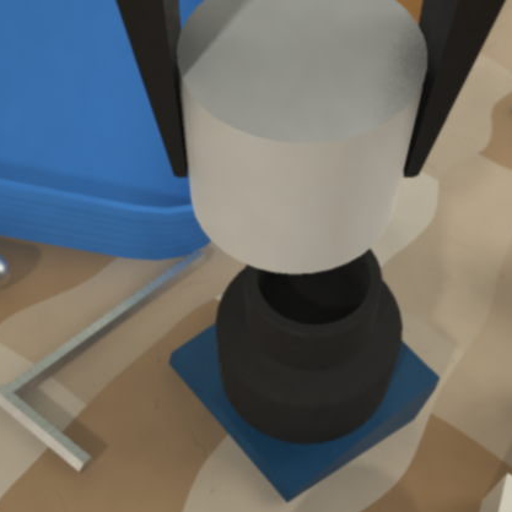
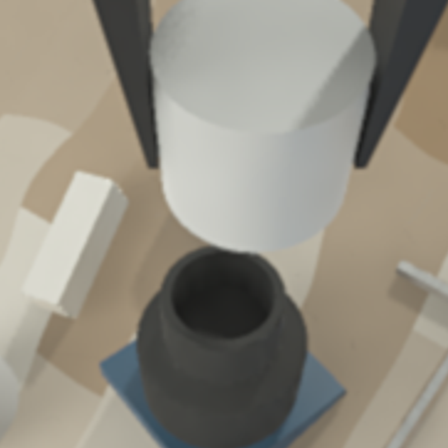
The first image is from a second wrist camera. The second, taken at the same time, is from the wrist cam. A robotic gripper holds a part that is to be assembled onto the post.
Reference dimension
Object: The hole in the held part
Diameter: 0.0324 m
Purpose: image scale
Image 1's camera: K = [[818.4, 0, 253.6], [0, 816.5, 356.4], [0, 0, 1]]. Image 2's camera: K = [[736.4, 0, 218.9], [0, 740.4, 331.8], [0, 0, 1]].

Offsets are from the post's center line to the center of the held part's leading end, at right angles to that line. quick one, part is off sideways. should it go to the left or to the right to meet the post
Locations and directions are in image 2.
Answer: to the left

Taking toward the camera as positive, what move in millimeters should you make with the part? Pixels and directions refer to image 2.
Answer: 5.2 mm

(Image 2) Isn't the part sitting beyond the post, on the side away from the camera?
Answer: Yes
